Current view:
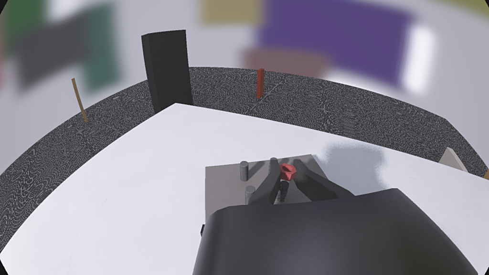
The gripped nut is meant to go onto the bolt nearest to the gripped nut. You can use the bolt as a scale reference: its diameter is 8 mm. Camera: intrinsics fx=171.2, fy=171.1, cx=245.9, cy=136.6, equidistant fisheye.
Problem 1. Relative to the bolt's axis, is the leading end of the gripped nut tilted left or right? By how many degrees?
3 degrees left

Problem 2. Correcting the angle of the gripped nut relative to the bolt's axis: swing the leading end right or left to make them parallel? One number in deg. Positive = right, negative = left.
3

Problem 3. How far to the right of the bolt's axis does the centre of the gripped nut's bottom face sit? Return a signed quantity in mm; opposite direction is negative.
-0.4

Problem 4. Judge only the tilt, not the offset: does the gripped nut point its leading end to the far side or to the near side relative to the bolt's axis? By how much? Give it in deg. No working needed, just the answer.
10 degrees to the near side

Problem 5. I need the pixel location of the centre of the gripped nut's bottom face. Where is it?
(285, 175)

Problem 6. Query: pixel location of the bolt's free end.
(284, 183)

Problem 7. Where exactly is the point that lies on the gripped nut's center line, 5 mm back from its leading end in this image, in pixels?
(287, 170)

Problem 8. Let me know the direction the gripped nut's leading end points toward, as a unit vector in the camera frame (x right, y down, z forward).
[-0.11, 0.90, 0.42]

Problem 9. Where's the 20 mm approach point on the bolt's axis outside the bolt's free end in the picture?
(288, 165)

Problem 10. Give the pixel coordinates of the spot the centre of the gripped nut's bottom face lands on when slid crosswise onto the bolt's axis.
(286, 176)

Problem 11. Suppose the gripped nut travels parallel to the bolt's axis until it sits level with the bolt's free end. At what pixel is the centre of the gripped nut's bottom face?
(284, 182)

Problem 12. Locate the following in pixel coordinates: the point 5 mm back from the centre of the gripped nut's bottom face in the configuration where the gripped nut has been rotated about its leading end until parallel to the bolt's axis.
(286, 171)
